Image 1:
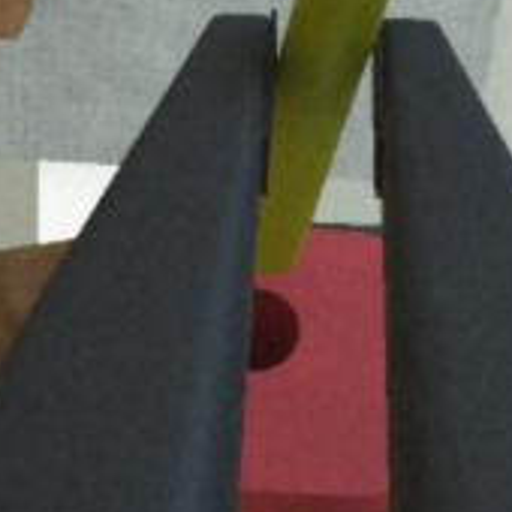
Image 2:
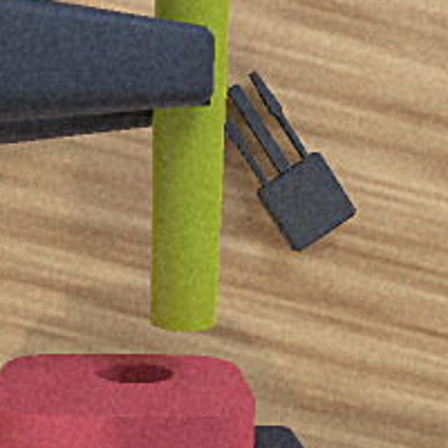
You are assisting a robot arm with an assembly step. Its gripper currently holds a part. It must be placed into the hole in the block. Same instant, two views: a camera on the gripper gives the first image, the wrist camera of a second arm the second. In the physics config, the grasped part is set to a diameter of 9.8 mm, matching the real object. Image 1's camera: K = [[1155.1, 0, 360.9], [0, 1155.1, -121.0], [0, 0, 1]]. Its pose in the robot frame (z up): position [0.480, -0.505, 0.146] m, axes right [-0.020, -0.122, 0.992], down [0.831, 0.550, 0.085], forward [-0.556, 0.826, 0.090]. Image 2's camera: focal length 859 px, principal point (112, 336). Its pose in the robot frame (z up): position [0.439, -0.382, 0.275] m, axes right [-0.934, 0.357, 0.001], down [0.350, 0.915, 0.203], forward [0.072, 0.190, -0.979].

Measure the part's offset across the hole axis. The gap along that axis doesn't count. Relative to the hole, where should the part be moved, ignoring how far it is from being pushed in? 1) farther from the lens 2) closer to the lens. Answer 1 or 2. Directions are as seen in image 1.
2

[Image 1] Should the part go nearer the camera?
Yes

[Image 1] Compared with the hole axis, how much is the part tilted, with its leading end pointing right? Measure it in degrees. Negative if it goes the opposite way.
-7

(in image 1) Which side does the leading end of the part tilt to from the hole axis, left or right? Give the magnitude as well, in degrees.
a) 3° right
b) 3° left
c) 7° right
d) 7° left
d

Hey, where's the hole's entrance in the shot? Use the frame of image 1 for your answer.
(254, 328)

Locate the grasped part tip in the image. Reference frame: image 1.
(264, 243)

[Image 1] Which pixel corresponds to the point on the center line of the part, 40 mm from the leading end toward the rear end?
(336, 14)

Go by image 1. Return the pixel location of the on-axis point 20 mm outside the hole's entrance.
(266, 226)

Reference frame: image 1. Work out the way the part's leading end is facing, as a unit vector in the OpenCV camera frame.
[-0.24, 0.79, 0.56]

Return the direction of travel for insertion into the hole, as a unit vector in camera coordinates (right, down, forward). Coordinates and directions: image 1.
[-0.13, 0.81, 0.57]

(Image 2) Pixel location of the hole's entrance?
(135, 373)

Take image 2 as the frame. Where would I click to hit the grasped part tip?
(182, 321)

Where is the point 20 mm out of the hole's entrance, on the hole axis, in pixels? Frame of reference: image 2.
(136, 239)

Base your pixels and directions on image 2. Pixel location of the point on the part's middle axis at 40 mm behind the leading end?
(191, 33)

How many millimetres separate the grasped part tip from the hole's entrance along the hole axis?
8 mm

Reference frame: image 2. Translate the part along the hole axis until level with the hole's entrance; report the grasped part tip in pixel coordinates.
(181, 374)

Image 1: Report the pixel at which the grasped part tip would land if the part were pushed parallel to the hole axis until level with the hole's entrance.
(259, 281)

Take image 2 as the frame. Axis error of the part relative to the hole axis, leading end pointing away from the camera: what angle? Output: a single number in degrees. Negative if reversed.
7

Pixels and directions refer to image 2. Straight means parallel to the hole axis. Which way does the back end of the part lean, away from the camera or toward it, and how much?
Toward the camera, 7 degrees.
